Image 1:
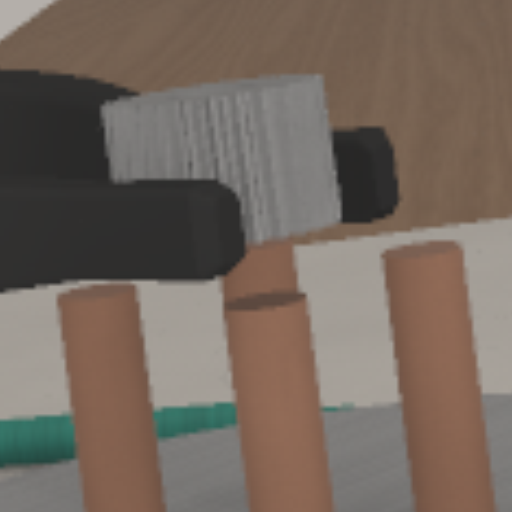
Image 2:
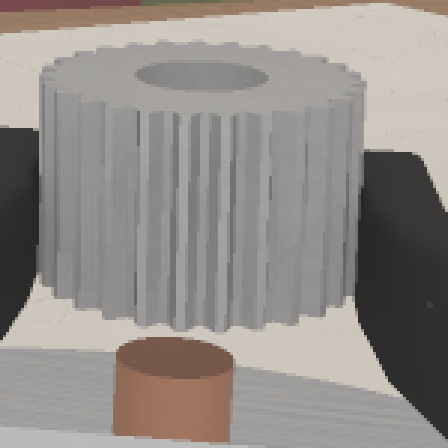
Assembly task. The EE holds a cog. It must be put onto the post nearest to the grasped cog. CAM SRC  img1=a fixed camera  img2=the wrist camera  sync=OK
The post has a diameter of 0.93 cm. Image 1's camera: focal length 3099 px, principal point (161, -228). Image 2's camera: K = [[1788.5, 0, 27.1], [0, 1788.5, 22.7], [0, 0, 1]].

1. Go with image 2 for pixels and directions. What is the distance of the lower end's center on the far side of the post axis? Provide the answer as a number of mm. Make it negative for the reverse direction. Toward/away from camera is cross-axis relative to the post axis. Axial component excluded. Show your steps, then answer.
Image 2: lower end at (196, 273), post at (175, 357)
Image 1: lower end at (231, 232), post at (264, 300)
Let g be the gap along the axis, d the offset away from image 2's camera, and s the offset to the right in image 2
s ≈ 1.3 mm
In image 2 it looks 6.4 mm out along the axis: 0.94 g + 0.35 d = 6.4
In image 1 it looks -2.6 mm across the axis (right is positive): 0.79 d - 0.62 s = -2.6
Solving: g = 7.7 mm, d = -2.3 mm
Answer: -2.3
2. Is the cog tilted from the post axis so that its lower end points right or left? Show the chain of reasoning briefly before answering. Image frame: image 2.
Lower end at (196, 273)
10 mm back along its center line: (199, 147)
If it were straight, that would be at (203, 146)
The difference has a component of 3.8 px left
At about 13.32 px/mm, that's 3.8 / 13.32 = 0.3 mm
Its back end leans asin(0.3 / 10) = 2° that way, so its lower end points right
Answer: Right
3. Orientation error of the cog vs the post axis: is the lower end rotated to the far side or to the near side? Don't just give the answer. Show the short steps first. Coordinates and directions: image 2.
Lower end at (196, 273)
10 mm back along its center line: (199, 147)
If it were straight, that would be at (203, 146)
The difference has a component of 1.2 px to the near side
At about 3.11 px/mm, that's 1.2 / 3.11 = 0.4 mm
Its back end leans asin(0.4 / 10) = 2° that way, so its lower end points to the far side
Answer: Far side
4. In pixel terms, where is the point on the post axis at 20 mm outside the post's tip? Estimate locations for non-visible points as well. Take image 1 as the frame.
(240, 118)
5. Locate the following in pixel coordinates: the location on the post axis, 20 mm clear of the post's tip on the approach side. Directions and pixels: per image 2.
(188, 109)
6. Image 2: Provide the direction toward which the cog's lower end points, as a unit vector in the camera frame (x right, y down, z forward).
[-0.01, 0.98, 0.21]
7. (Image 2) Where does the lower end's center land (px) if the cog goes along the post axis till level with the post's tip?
(191, 369)
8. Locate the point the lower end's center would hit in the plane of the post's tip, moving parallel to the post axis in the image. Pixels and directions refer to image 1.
(240, 303)
